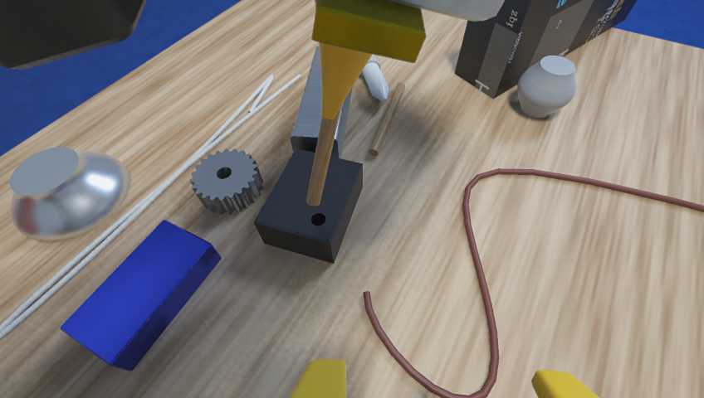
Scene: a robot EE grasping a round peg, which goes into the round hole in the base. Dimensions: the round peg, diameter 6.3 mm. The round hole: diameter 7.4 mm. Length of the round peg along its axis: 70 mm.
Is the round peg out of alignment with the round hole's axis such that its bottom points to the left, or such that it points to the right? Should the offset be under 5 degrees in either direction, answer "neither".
left

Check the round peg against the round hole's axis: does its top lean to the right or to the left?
right

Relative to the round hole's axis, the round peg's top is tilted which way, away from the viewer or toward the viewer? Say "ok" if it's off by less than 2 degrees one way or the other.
away

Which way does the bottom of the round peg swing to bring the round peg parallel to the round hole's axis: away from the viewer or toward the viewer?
away
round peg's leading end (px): (313, 201)
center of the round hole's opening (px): (318, 219)
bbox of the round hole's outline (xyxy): [310, 213, 325, 225]
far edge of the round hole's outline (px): (317, 213)
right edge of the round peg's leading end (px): (319, 201)
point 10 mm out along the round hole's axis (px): (316, 208)
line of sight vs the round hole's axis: 32 degrees

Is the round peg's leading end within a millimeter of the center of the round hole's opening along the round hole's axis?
no
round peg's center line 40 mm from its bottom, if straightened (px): (299, 137)
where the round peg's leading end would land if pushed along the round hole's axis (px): (317, 220)
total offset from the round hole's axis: 0.9 mm
